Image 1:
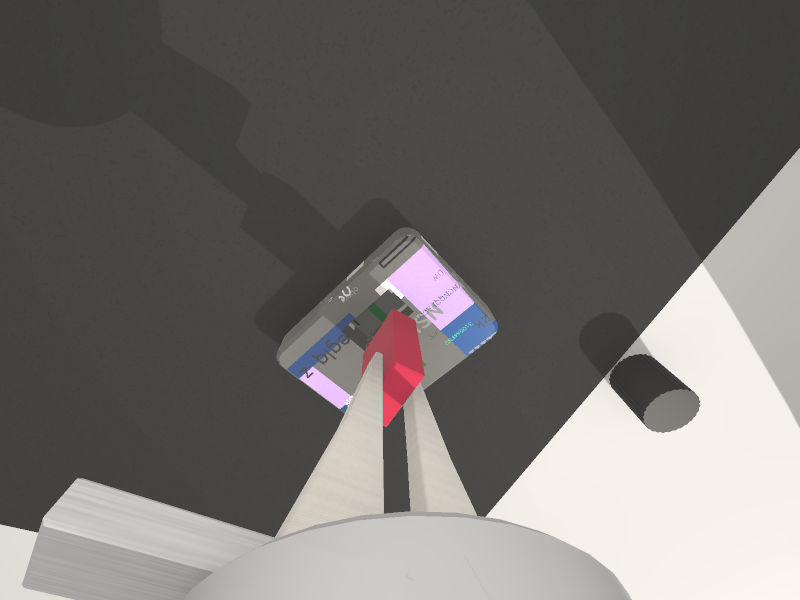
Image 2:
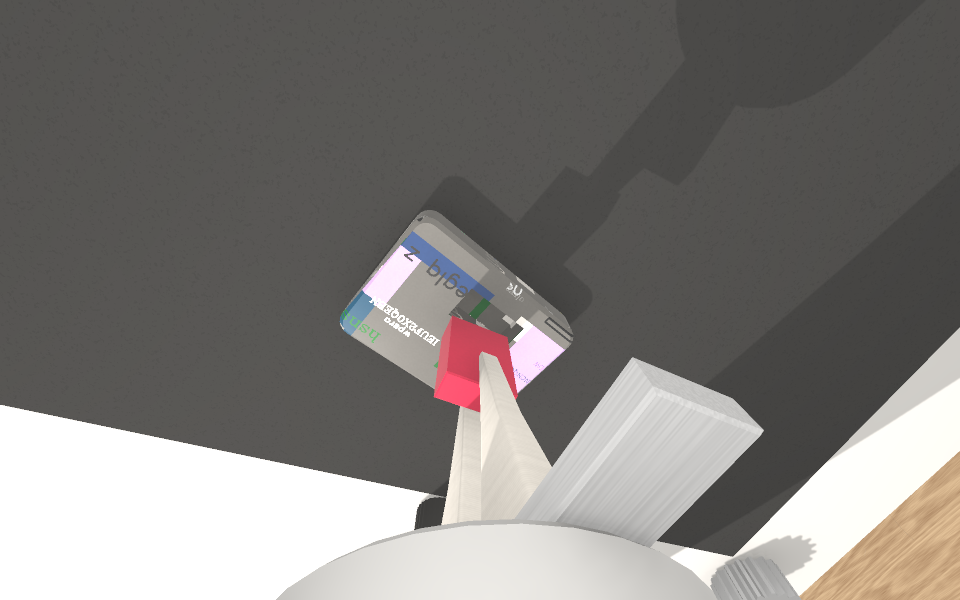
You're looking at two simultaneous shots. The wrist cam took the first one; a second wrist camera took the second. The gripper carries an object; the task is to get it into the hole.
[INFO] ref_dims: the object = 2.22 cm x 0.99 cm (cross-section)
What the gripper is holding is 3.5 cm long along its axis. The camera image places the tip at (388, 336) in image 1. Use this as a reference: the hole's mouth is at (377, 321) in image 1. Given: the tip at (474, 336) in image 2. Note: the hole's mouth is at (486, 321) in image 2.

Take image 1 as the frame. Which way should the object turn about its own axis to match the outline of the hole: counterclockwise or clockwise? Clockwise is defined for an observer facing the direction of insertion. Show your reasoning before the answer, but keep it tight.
Across its tip, its midline runs from (378, 331) to (399, 341)
Matched to the hole, that would run from (380, 329) to (397, 343)
So it's rolled about 16° counterclockwise
=> Clockwise
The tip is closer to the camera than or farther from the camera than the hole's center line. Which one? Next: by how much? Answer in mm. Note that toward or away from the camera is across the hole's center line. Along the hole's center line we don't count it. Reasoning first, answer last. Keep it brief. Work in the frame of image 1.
Image 1: tip at (388, 336), hole at (377, 321)
Image 2: tip at (474, 336), hole at (486, 321)
Let g be the gap along the axis, d the offset away from image 1's camera, and s the offset to the right in image 1
s ≈ 4.4 mm
In image 1 it looks 5.5 mm out along the axis: 0.47 g + 0.88 d - 0.03 s = 5.5
In image 2 it looks -5.0 mm across the axis (right is positive): -1.0 d + 0.01 s = -5.0
Solving: g = 2.5 mm, d = 5.0 mm
=> 5.0 mm farther
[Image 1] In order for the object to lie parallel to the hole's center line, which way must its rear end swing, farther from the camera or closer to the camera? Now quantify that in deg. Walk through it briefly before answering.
If it were straight, the object would be seen about 31° from end-on
It's seen about 31° from end-on
Its rear end leans 31 - 31 = 0°
=> 0°
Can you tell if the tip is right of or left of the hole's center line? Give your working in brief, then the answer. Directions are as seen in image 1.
Tip at (388, 336), hole at (377, 321)
Gap along the axis ≈ 2.7 mm
Pushed straight in, it lands at (388, 332)
Its miss has a component of 11.6 px right
Scale that way ≈ 2.61 px/mm
Offset = 11.6 / 2.61 = 4.4 mm
=> Right
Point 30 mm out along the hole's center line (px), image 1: (375, 367)
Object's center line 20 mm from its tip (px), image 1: (389, 367)
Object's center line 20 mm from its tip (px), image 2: (475, 367)
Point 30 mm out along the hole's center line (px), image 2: (490, 367)
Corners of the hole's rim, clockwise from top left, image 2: (471, 288), (524, 328), (500, 351), (448, 314)
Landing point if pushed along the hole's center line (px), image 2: (474, 333)
